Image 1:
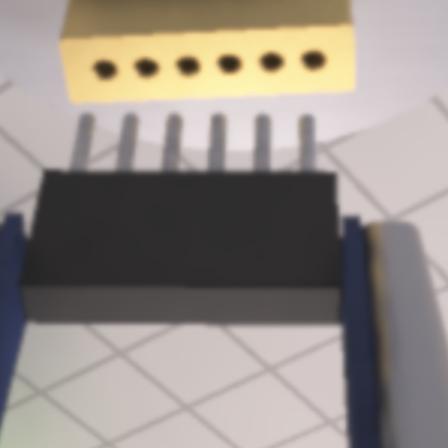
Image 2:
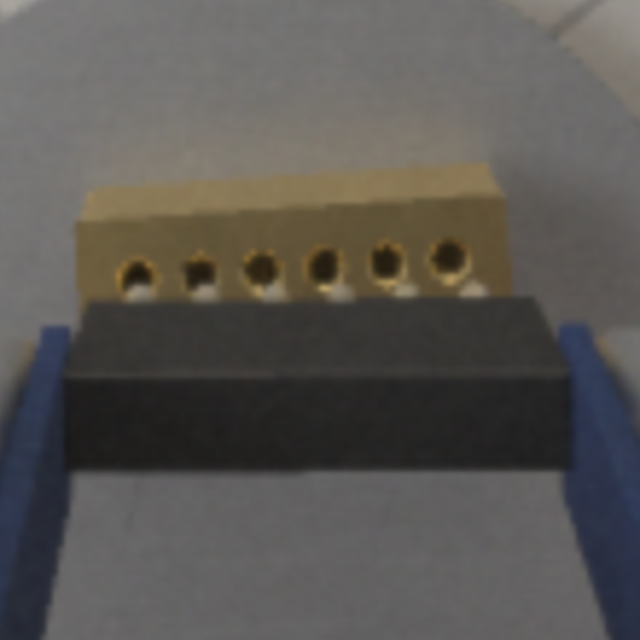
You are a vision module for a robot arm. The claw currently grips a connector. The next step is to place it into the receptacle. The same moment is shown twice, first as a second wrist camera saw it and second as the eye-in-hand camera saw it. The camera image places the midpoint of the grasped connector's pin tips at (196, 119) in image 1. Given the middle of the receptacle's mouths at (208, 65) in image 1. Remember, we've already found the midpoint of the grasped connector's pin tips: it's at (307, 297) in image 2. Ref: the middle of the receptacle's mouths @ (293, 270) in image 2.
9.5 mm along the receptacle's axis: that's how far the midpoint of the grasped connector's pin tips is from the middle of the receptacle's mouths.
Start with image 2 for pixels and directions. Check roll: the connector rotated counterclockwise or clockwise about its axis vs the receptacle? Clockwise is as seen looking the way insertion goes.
clockwise
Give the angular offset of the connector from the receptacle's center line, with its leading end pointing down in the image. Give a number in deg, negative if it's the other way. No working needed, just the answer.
0.1
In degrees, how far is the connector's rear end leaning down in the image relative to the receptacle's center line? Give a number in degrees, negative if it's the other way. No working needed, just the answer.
-0.1
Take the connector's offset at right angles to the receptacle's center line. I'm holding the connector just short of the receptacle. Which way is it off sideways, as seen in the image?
Right.
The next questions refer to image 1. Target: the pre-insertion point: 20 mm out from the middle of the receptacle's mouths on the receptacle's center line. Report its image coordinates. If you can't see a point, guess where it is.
(201, 179)
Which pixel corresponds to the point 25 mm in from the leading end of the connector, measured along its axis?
(183, 283)
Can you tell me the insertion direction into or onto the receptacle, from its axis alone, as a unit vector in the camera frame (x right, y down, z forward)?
[0.01, -0.60, 0.80]
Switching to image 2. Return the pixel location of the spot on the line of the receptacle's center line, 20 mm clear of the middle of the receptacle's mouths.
(296, 344)
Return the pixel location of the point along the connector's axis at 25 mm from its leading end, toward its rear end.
(316, 406)
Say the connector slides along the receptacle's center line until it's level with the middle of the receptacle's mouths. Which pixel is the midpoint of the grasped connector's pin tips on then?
(305, 265)
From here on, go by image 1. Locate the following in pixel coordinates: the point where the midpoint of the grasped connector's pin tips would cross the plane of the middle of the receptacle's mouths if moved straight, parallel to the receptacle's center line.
(200, 68)
